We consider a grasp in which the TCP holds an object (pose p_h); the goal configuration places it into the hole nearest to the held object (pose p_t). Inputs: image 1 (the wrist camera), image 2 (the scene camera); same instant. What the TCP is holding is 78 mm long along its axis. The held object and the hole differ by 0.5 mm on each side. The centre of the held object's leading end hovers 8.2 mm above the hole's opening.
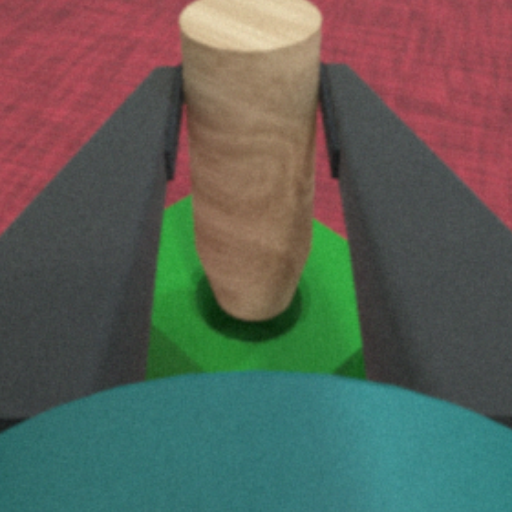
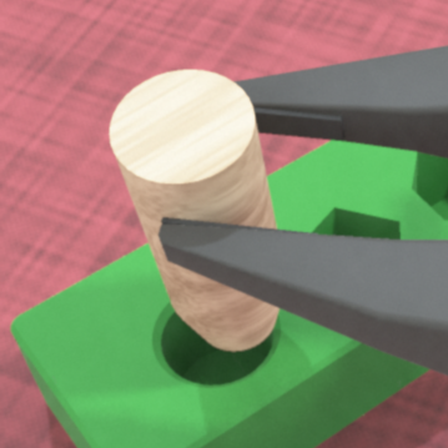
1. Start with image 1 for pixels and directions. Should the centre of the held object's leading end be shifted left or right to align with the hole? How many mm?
left, 1.1 mm
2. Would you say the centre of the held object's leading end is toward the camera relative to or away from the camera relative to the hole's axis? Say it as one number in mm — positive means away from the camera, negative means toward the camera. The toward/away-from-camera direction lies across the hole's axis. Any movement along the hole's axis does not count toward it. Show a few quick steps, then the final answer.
Image 1: tip at (254, 289), hole at (249, 292)
Image 2: tip at (237, 316), hole at (216, 332)
Let g be the gap along the axis, d the offset away from image 1's camera, and s the offset to the right in image 1
s ≈ 1.1 mm
In image 1 it looks 0.9 mm out along the axis: 0.69 g + 0.73 d = 0.9
In image 2 it looks 6.1 mm across the axis (right is positive): -0.87 d + 0.5 s = 6.1
Solving: g = 8.1 mm, d = -6.4 mm
Final answer: -6.4
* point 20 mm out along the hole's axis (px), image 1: (255, 238)
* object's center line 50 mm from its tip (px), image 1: (251, 131)
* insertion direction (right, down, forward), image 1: [-0.07, 0.85, 0.52]
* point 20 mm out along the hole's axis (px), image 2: (205, 288)
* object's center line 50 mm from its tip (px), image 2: (205, 205)
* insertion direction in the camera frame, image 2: [0.01, 0.59, 0.80]
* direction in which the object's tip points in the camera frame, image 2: [0.02, 0.52, 0.86]
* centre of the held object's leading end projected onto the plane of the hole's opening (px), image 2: (241, 334)
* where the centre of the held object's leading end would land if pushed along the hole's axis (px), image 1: (251, 311)
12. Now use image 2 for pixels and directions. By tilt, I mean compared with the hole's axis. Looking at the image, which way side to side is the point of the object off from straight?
Right
